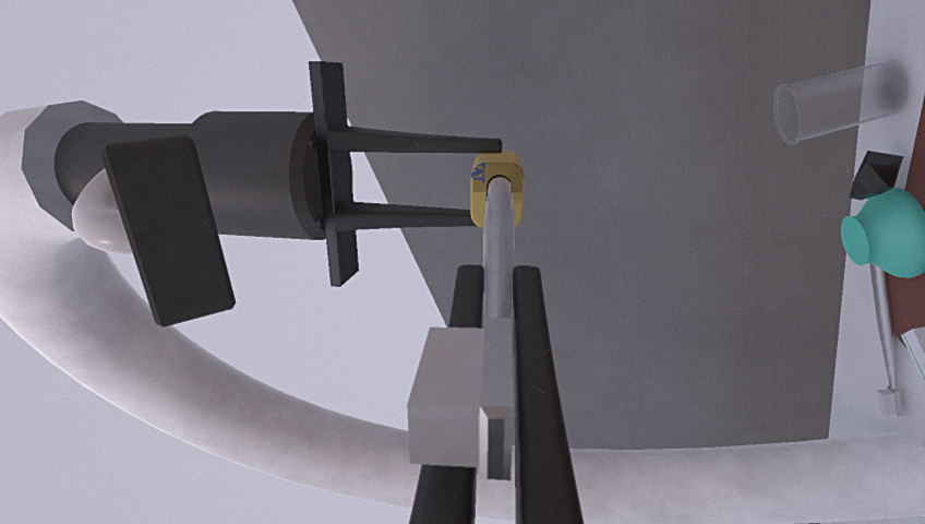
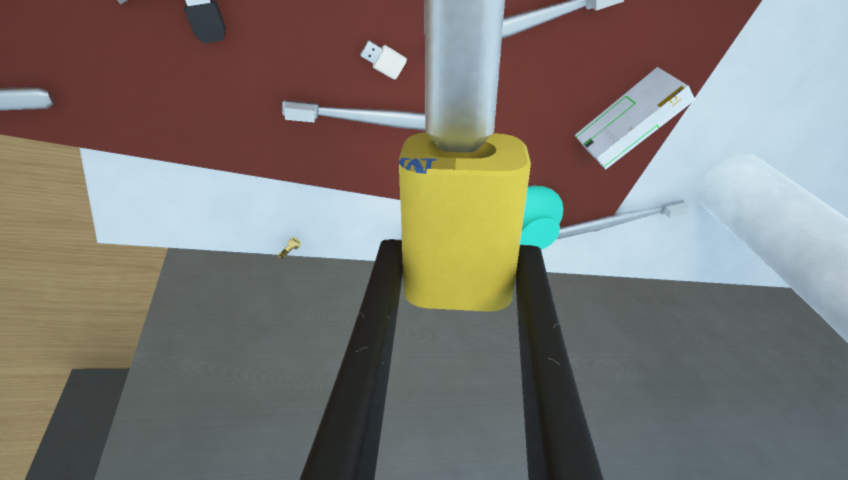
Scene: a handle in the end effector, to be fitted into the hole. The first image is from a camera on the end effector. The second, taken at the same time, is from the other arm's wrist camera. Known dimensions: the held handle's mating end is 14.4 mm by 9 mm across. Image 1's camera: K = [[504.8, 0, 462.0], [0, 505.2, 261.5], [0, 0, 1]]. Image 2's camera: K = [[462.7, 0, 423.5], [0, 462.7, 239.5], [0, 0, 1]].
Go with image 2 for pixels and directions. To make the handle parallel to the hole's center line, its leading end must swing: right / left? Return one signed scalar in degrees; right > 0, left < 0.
0

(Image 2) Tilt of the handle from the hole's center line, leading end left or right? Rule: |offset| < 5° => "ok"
ok

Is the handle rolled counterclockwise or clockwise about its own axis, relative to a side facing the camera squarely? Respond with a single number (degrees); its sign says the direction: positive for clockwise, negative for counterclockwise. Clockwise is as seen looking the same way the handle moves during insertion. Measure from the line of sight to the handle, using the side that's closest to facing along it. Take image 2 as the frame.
0

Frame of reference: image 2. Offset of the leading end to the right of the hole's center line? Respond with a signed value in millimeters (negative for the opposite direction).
-0.3

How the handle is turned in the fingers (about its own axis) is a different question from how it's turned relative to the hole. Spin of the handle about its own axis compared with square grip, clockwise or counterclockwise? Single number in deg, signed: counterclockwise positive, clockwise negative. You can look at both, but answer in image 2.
0
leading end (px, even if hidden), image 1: (499, 193)
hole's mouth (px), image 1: (498, 194)
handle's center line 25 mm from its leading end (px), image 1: (499, 208)
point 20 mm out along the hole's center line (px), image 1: (499, 205)
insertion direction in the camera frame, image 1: [0.07, -0.34, 0.94]
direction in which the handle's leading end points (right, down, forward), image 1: [0.07, -0.34, 0.94]
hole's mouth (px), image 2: (459, 148)
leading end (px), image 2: (458, 147)
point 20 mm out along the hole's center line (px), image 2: (464, 49)
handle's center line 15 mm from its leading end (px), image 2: (461, 75)
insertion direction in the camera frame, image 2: [0.00, 0.83, 0.56]
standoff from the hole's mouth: 0.2 mm
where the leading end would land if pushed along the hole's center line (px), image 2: (458, 147)
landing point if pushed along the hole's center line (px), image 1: (499, 193)
